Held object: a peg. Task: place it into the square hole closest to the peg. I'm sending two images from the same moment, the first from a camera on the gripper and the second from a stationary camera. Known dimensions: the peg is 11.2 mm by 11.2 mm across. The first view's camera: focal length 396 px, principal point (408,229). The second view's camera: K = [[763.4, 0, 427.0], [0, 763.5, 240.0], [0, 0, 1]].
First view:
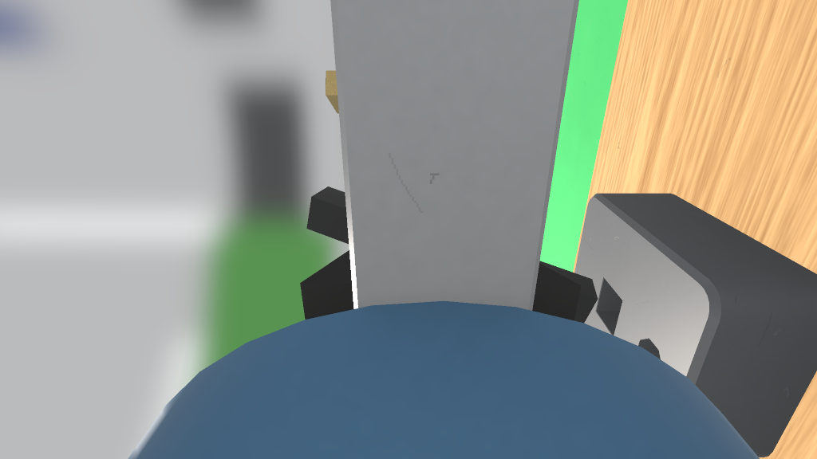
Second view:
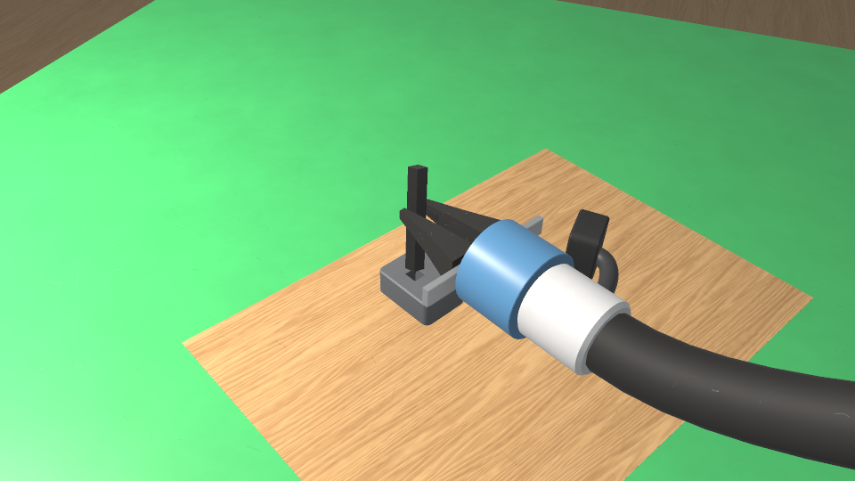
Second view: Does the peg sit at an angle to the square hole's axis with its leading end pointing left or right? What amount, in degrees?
0.5° left
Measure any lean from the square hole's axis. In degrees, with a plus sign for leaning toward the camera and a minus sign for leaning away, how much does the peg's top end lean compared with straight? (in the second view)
-20.5°
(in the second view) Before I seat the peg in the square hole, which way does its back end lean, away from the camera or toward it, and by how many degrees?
Away from the camera, by 20.5 degrees.
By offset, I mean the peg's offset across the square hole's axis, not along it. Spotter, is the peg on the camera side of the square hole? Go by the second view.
No
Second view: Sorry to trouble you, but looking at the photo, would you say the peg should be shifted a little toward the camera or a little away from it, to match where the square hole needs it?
toward
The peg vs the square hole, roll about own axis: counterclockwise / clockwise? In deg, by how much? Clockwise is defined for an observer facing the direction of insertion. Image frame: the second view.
0.4° clockwise
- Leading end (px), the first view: (586,304)
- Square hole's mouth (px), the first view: (608,306)
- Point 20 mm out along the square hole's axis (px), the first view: (538,305)
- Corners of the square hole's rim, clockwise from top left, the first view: (603,277), (622,300), (613,336), (595,311)
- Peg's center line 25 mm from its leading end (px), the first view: (503,274)
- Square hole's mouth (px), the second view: (415,274)
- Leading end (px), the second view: (414,268)
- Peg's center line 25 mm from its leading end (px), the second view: (415,240)
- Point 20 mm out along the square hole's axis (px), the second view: (415,256)
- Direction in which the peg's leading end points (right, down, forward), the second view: [-0.03, 0.94, 0.33]
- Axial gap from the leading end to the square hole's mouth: 5.8 mm
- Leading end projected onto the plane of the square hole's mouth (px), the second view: (414,273)
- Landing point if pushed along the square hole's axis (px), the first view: (606,304)
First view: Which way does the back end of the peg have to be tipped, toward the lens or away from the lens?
Toward the lens
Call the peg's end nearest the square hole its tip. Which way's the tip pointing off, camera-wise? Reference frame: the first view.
Toward the camera.
